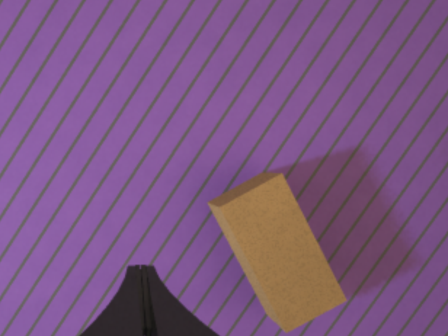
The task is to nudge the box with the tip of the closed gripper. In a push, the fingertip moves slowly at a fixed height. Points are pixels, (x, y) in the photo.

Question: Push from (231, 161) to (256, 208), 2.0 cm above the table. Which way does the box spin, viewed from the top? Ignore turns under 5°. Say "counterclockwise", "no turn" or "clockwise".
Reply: no turn
